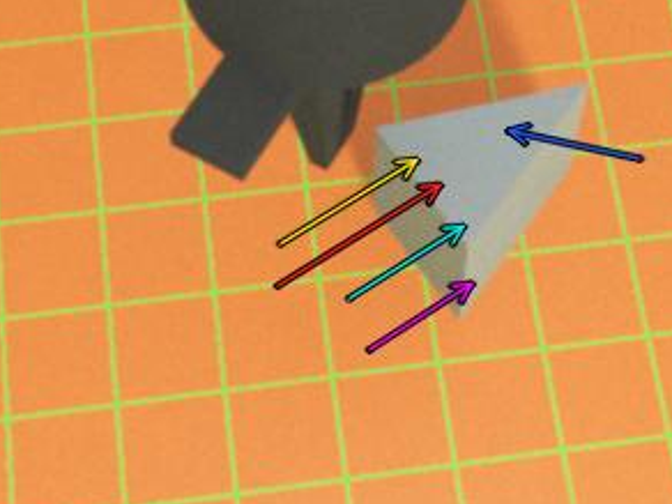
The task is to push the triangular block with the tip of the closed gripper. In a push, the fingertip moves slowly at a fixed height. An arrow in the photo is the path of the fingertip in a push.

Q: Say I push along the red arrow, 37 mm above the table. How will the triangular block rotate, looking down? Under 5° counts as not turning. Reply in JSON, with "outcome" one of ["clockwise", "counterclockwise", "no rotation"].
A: {"outcome": "no rotation"}
